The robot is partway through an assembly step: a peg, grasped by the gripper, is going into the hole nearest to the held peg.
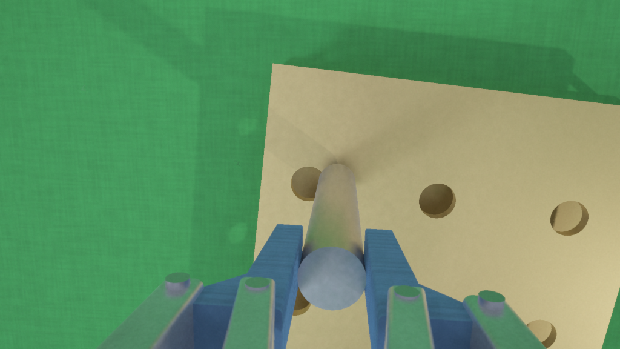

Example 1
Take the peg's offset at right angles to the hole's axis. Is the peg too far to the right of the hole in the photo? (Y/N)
Y

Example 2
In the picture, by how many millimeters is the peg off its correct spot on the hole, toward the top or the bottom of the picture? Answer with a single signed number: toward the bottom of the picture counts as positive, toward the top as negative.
-3.0 mm

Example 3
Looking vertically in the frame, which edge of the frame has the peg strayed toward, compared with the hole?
The top edge
